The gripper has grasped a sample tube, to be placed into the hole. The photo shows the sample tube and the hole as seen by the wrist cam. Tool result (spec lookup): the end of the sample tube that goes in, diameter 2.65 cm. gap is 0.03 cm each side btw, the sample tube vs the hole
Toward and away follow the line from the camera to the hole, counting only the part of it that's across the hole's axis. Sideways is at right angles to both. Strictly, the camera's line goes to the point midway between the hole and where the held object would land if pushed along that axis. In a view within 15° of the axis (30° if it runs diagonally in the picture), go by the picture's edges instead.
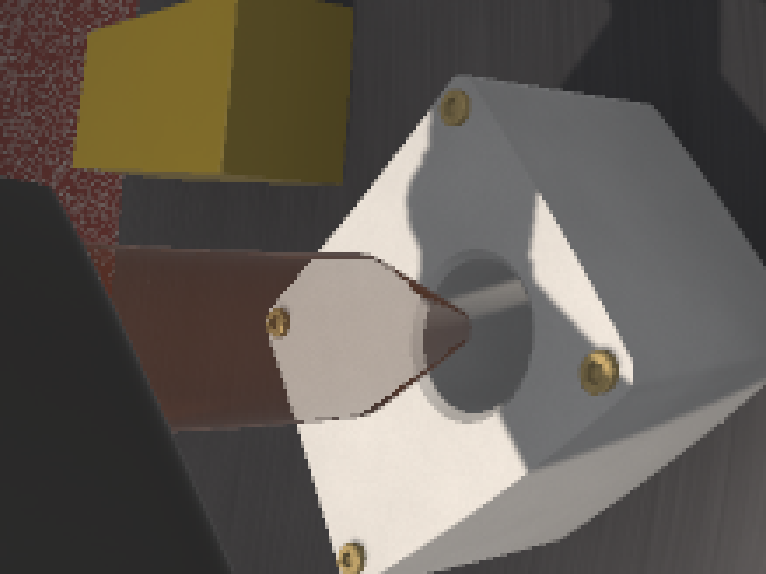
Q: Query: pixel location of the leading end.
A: [457, 328]
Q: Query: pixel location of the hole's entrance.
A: [469, 336]
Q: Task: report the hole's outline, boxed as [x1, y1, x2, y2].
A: [417, 257, 526, 413]
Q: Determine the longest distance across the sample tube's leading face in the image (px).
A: 38 px
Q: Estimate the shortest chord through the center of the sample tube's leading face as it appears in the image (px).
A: 27 px
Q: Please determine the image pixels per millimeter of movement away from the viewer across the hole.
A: 4.1
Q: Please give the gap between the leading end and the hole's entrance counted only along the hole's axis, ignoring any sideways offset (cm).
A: 0.13 cm
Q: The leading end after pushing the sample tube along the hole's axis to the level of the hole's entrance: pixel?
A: [463, 327]
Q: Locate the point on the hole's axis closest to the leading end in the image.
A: [463, 336]
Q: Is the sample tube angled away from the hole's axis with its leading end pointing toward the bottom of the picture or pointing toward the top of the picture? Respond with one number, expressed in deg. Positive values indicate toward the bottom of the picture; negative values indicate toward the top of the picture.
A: -1
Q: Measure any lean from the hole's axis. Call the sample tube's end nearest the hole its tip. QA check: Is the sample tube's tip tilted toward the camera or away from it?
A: The tip is tilted 2° away from the camera.
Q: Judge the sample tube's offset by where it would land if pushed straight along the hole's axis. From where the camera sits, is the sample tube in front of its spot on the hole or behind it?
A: behind
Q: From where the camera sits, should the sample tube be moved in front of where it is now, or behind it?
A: in front
